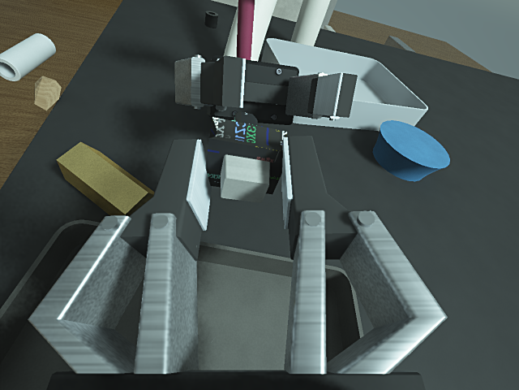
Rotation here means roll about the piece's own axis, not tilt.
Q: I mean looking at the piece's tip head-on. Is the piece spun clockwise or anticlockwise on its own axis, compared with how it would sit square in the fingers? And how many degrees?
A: Anticlockwise, 16 degrees
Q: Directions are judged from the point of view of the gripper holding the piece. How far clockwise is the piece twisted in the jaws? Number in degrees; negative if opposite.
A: 16
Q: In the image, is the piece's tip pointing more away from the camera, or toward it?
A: Away
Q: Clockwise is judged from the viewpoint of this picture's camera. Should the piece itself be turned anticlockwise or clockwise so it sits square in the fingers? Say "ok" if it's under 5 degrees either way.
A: Anticlockwise
